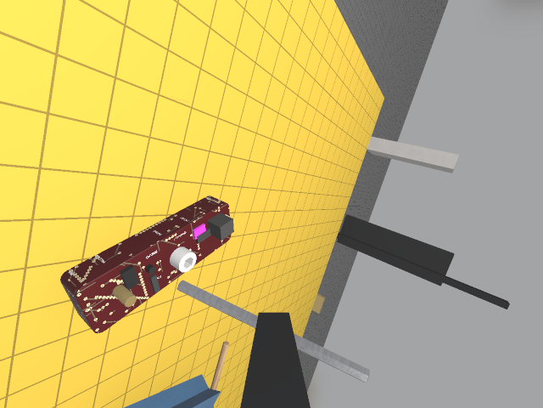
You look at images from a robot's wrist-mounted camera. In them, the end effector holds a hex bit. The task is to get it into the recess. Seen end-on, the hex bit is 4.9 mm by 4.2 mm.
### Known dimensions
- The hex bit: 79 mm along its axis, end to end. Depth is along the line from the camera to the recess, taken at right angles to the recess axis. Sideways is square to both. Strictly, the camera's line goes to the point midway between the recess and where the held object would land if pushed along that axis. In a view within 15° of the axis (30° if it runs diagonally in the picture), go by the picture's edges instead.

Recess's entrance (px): [188, 262]
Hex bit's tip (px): [180, 285]
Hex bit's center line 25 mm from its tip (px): [232, 310]
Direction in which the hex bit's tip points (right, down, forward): [-0.91, -0.34, 0.24]
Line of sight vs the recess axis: 51.3 deg
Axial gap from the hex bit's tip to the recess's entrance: 6.1 mm
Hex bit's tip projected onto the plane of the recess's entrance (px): [171, 278]
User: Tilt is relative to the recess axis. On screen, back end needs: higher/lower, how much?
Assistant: Lower, 8.0°
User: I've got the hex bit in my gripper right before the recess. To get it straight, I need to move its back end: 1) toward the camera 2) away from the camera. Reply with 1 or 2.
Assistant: 1
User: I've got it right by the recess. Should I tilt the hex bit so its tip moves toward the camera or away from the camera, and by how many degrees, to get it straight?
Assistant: Tip away from the camera, 13.9°
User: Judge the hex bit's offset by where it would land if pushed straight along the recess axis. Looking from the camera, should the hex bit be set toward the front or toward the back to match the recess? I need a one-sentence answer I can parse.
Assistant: It should be set toward the back.
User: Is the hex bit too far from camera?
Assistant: No
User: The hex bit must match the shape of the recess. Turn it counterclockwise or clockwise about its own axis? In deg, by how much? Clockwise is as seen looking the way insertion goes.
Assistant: Unclear from this view: probably between 8.0 deg clockwise and 26.0 deg counterclockwise. A closer look or another angle would help.
